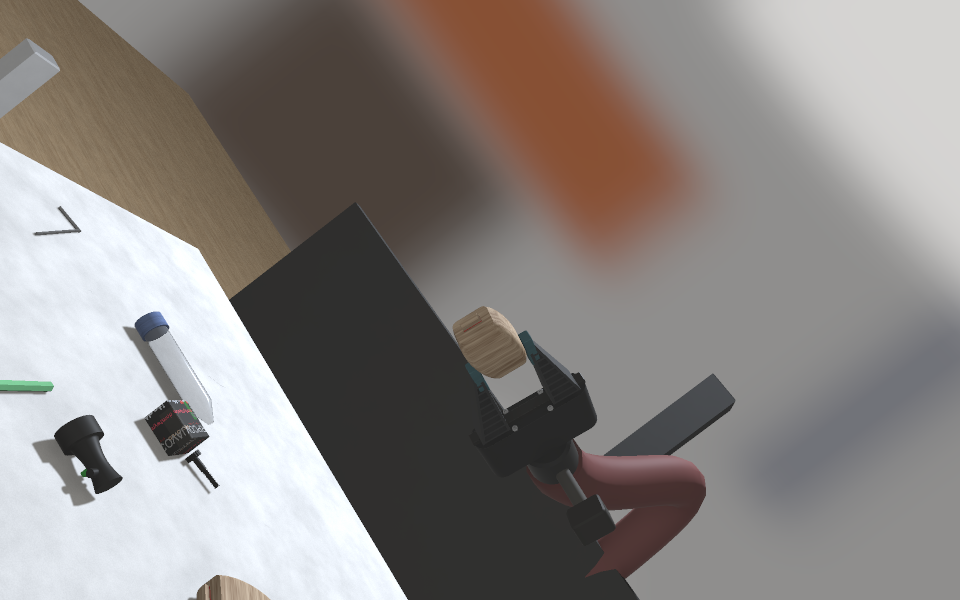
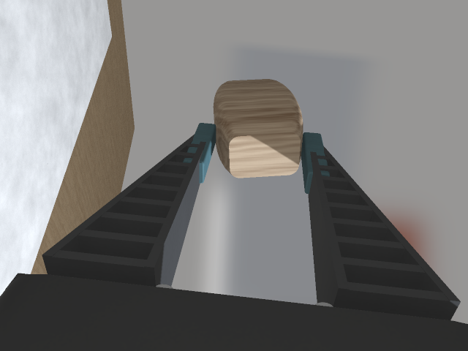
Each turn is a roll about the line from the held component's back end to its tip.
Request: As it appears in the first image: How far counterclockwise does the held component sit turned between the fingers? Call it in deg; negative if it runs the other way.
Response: -5
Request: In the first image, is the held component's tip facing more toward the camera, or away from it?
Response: toward
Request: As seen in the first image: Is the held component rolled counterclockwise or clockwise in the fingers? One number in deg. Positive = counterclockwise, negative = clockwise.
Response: -5
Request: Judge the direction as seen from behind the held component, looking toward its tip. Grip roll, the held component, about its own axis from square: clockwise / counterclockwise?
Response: counterclockwise
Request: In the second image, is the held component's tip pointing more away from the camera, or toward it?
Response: away
